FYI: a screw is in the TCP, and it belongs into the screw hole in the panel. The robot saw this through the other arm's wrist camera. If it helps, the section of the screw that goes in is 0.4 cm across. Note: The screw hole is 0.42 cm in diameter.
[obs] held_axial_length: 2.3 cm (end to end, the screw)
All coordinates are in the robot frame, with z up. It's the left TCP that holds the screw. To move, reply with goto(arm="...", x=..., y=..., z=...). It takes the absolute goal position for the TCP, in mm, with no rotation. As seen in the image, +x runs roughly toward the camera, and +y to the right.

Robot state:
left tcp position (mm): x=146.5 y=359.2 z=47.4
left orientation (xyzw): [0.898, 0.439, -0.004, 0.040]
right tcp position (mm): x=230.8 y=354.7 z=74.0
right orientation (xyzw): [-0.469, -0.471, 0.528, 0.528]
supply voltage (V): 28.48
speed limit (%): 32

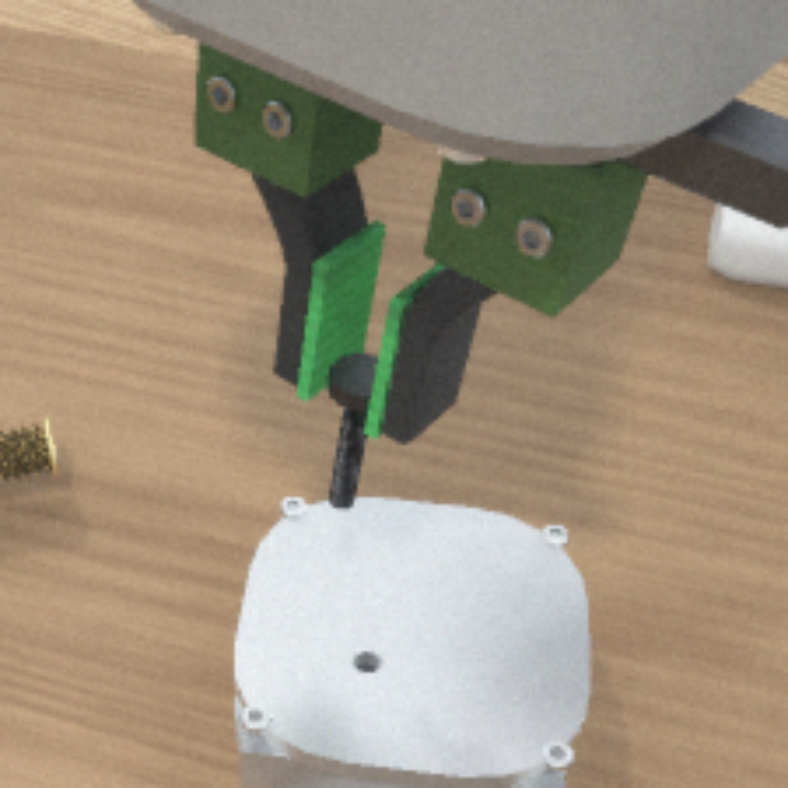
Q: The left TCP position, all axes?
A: x=146.5 y=359.2 z=47.4

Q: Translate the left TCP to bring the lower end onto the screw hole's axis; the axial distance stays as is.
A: goto(arm="left", x=155.5, y=364.7, z=47.4)
